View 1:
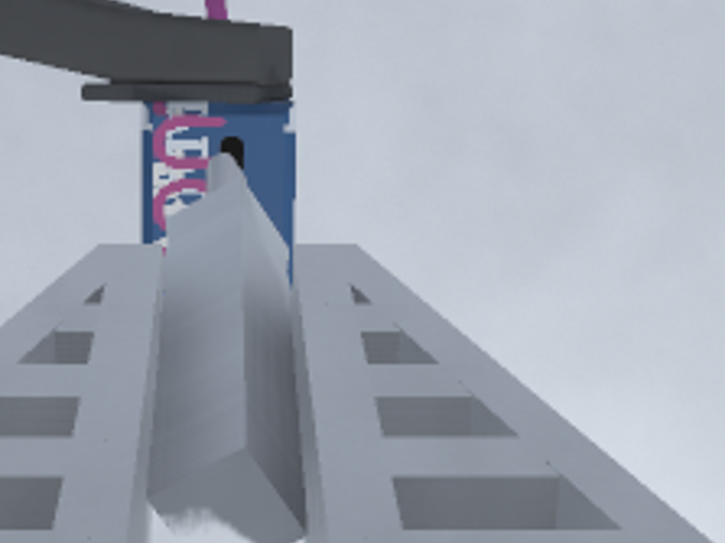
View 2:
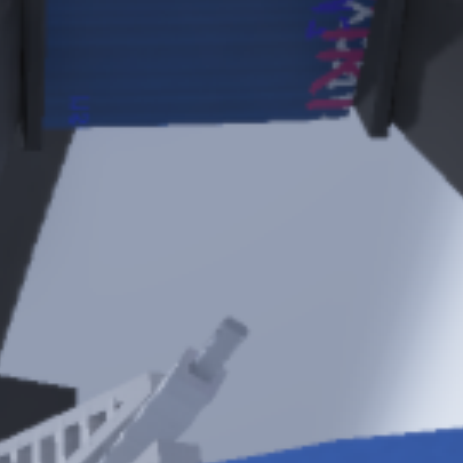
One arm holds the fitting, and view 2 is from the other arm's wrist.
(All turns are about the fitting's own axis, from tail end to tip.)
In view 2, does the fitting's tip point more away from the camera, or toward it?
toward
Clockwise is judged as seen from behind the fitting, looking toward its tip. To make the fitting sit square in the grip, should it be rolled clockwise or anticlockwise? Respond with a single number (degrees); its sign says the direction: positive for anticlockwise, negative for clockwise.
-31
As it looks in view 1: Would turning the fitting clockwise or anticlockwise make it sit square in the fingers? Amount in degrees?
clockwise, 31°
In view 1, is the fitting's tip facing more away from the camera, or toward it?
away
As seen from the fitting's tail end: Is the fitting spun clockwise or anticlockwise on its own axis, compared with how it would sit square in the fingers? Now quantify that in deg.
anticlockwise, 31°
